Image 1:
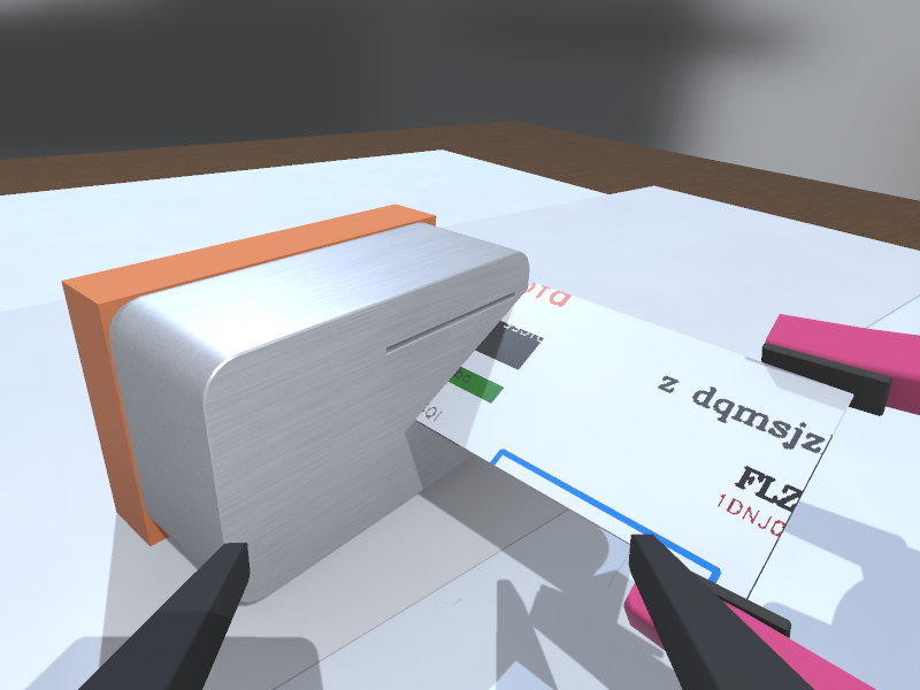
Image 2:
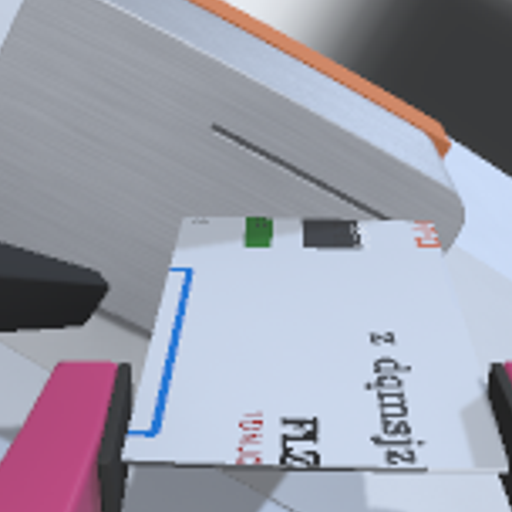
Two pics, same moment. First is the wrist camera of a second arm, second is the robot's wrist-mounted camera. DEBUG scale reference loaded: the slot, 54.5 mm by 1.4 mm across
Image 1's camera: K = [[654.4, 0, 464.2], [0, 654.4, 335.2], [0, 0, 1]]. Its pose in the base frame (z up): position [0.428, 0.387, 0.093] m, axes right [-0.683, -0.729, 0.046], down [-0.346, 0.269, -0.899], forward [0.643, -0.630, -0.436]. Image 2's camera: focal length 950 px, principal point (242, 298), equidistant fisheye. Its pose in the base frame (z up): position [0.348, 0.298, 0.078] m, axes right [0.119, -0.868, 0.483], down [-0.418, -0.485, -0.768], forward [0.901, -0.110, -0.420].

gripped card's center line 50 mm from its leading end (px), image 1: (640, 420)
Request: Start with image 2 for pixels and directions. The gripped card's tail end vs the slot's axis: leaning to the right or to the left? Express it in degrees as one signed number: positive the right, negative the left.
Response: -2
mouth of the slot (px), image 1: (458, 319)
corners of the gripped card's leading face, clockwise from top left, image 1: (530, 284), (530, 287), (419, 417), (418, 415)
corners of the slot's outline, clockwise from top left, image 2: (217, 126), (421, 237), (417, 241), (214, 132)
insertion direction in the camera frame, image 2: [0.02, -0.47, 0.88]
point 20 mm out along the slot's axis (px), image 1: (516, 342)
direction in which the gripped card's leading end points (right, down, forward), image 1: [-0.74, -0.33, 0.58]
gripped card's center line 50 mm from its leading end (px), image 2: (312, 337)
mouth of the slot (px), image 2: (320, 185)
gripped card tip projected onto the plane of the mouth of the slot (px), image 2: (307, 206)
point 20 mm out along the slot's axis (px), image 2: (326, 221)
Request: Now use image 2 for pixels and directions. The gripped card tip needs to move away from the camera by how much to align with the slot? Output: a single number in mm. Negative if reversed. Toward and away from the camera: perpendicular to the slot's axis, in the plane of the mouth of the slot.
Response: -4.7
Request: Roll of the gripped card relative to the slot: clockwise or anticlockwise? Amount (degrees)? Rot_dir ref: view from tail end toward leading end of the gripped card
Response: anticlockwise, 29°
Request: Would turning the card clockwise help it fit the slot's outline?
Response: Yes.
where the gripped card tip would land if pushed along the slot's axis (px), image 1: (457, 338)
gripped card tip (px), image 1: (477, 347)
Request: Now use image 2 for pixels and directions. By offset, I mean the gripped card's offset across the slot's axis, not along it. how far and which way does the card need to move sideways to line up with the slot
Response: 3.7 mm right
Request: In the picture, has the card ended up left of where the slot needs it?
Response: Yes
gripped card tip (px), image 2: (308, 220)
